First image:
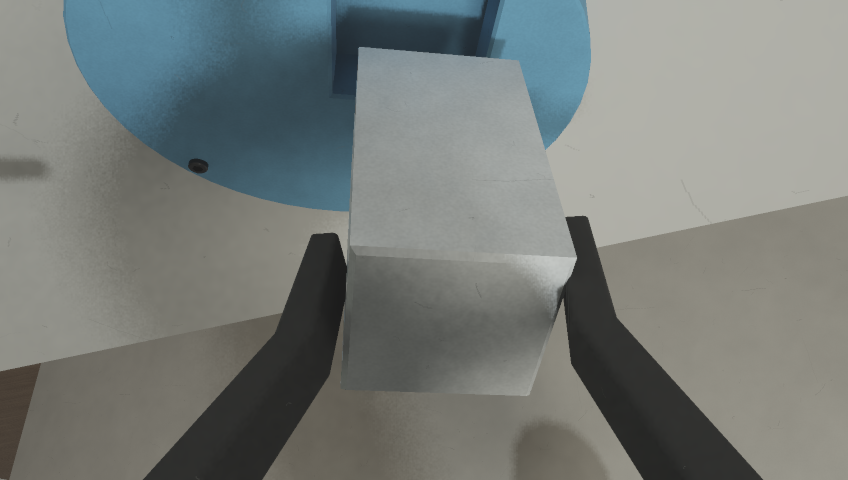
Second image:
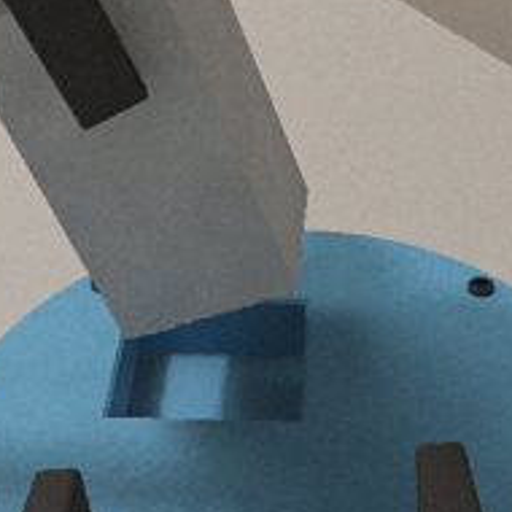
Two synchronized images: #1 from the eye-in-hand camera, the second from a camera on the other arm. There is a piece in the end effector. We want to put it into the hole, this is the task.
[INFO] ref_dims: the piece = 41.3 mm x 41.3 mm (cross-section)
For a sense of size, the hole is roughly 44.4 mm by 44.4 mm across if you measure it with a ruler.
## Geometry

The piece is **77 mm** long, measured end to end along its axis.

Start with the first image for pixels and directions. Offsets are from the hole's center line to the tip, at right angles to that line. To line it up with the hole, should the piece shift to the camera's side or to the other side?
the camera's side
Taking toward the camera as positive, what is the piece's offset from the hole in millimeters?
-3.4 mm
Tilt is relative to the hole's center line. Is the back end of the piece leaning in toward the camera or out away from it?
toward
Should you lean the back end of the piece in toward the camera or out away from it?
away
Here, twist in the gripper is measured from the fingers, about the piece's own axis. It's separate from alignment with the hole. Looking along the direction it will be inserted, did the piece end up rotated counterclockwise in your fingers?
No
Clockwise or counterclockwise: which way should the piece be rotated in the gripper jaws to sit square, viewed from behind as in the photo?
Counterclockwise
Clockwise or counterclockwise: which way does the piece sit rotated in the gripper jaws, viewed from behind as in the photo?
Clockwise
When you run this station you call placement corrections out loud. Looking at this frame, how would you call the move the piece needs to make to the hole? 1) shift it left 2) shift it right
1
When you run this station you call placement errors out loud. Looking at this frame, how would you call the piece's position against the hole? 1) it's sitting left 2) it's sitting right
2
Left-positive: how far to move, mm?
6.2 mm
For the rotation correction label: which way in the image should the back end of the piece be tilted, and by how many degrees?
Left, 3°
